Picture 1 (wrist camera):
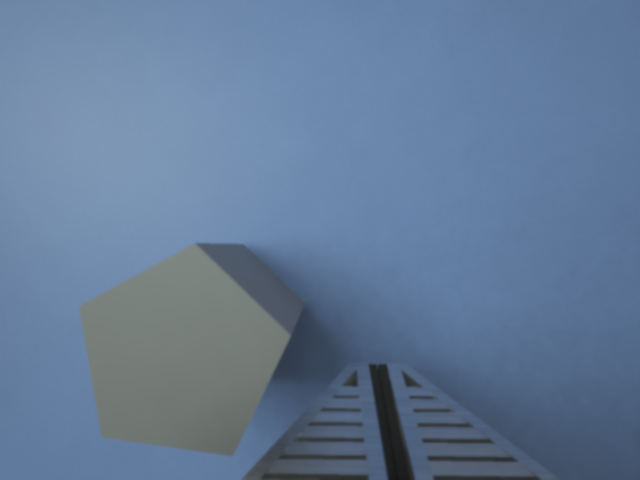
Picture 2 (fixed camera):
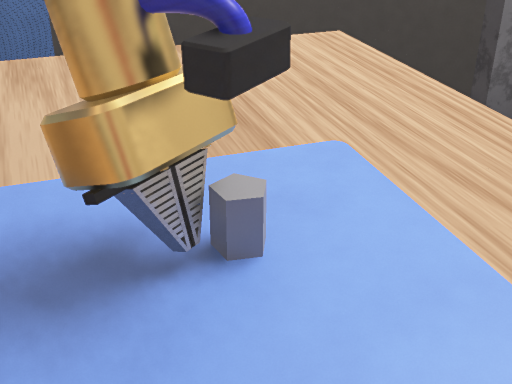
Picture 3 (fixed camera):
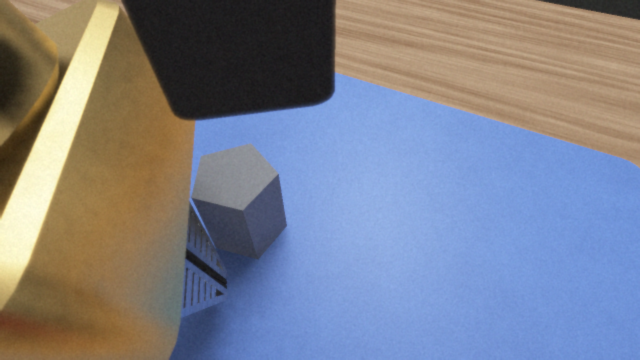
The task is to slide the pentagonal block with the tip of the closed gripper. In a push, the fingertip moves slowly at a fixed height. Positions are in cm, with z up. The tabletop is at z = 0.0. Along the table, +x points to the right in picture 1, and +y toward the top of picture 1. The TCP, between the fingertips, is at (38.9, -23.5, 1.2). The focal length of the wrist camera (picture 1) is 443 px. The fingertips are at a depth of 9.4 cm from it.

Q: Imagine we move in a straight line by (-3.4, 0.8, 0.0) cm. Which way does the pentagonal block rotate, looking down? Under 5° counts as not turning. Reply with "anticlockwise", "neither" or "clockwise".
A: clockwise

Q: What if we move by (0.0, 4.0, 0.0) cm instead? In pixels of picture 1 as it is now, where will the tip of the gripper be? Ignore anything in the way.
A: (376, 197)
